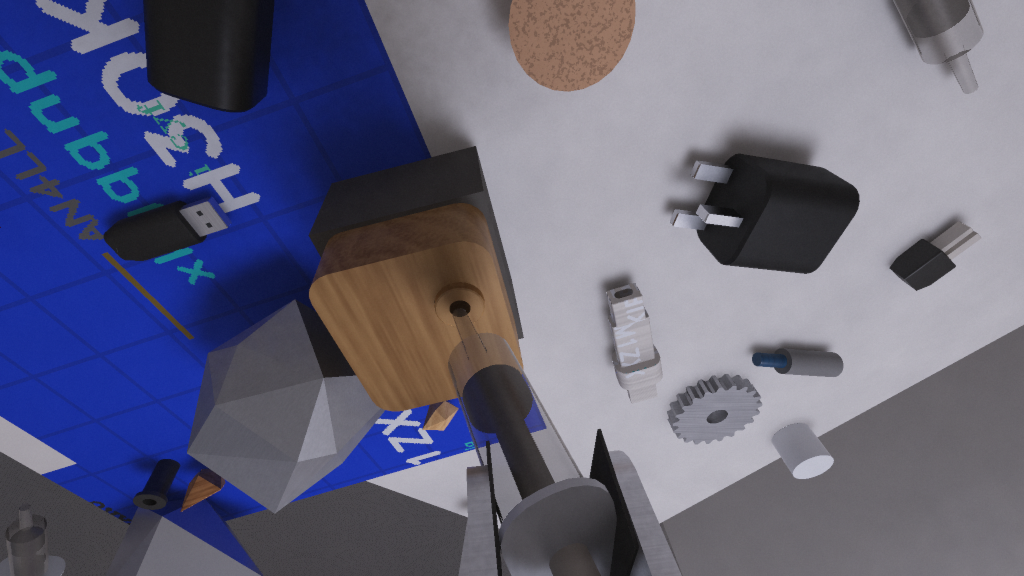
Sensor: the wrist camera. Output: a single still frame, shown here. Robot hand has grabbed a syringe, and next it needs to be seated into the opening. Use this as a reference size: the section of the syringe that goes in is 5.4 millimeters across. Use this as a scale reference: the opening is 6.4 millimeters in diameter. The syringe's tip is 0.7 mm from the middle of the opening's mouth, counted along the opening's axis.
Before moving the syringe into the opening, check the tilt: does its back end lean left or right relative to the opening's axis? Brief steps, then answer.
Tip at (459, 314)
50 mm back along its center line: (511, 431)
If it were straight, that would be at (466, 462)
The difference has a component of 45.9 px right
At about 4.69 px/mm, that's 45.9 / 4.69 = 9.8 mm
Its back end leans asin(9.8 / 50) = 11° that way, so its tip points left
Answer: Right
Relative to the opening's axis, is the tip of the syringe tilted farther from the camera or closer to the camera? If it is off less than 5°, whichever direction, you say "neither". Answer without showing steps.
Farther
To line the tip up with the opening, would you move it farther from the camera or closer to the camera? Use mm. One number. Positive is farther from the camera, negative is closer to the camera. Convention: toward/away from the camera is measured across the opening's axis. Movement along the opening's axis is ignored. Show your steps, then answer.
Tip at (459, 314), opening at (459, 308)
Gap along the axis ≈ 0.7 mm
Pushed straight in, it lands at (459, 312)
Its miss has a component of 4.2 px farther from the camera
Scale that way ≈ 2.57 px/mm
Offset = 4.2 / 2.57 = 1.6 mm
Answer: -1.6
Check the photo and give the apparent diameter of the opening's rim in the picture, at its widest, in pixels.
21 px
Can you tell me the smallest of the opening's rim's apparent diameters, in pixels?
16 px
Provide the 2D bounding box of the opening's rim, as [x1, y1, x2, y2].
[449, 300, 470, 316]
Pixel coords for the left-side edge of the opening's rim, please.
(449, 309)
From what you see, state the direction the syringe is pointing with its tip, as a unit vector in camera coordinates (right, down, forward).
[-0.32, -0.45, 0.84]
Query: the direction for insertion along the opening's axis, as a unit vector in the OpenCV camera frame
[-0.12, -0.59, 0.80]
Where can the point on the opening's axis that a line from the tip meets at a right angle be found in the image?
(460, 310)
